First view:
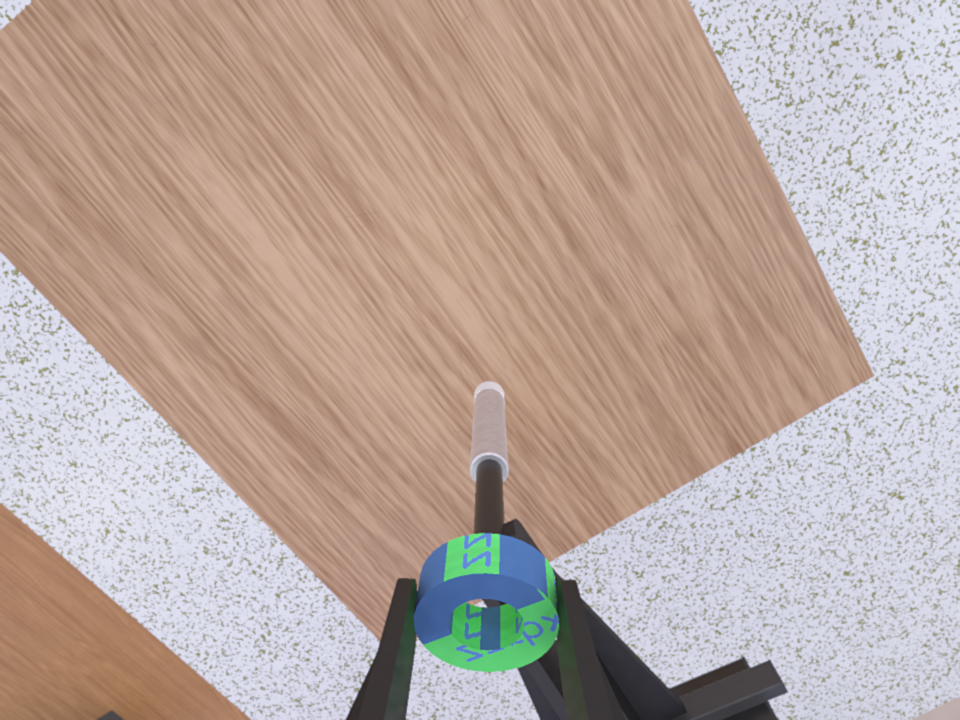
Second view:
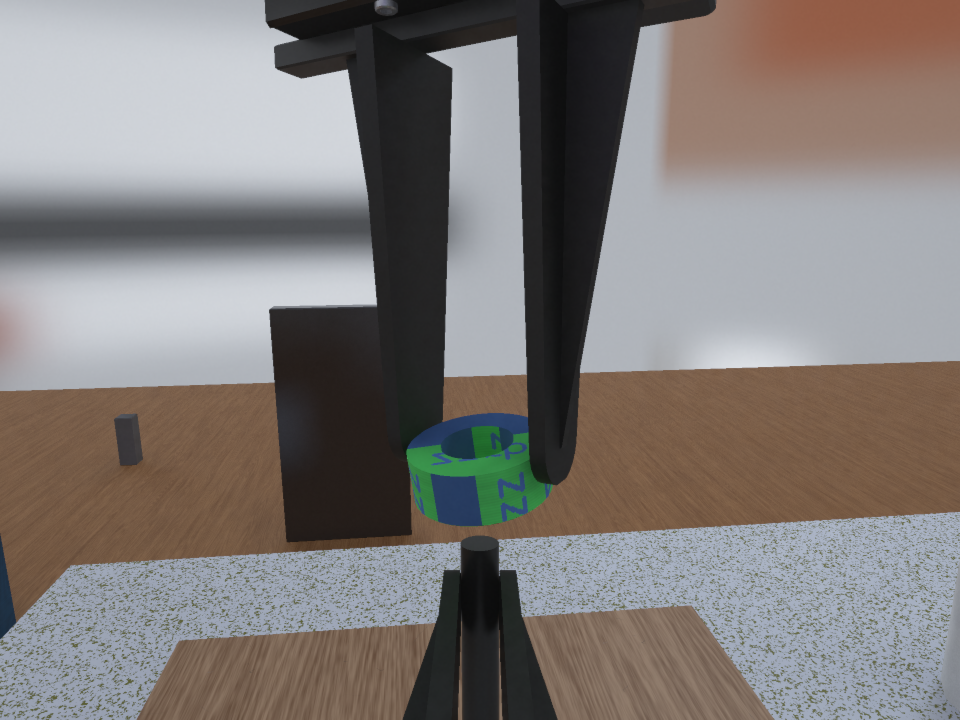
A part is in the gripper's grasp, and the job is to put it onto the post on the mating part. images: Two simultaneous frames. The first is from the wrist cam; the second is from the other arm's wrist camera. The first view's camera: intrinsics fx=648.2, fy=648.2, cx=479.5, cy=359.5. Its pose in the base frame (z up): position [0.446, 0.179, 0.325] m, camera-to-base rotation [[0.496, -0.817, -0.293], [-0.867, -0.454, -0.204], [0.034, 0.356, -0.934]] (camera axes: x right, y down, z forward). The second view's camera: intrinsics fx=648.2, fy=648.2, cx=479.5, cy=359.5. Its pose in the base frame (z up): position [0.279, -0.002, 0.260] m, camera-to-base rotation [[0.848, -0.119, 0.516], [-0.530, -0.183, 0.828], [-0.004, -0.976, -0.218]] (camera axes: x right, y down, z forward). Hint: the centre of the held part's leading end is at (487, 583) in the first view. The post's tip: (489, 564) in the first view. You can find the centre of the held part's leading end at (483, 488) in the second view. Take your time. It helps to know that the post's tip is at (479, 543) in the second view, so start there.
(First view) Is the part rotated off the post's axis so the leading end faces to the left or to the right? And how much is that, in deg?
right, 1.2°

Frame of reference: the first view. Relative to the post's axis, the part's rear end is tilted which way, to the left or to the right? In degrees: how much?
left, 1.2°

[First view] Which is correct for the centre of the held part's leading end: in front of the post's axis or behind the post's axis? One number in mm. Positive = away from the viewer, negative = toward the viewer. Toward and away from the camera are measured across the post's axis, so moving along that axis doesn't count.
-3.2

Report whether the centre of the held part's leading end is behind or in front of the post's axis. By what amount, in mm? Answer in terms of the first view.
in front, 3.2 mm

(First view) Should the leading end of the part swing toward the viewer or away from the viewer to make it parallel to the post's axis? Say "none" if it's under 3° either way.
away

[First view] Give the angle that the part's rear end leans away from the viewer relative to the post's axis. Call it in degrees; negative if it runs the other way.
12.7
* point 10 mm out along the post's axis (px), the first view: (489, 588)
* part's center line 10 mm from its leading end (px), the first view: (486, 616)
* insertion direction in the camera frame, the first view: [0.01, -0.28, 0.96]
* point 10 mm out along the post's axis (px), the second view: (479, 502)
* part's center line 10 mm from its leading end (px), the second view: (478, 450)
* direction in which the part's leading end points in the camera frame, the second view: [0.13, 0.94, 0.30]
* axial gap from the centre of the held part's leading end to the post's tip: 12.4 mm
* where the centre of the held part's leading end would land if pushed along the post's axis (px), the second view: (483, 537)
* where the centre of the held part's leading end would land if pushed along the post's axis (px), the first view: (487, 554)
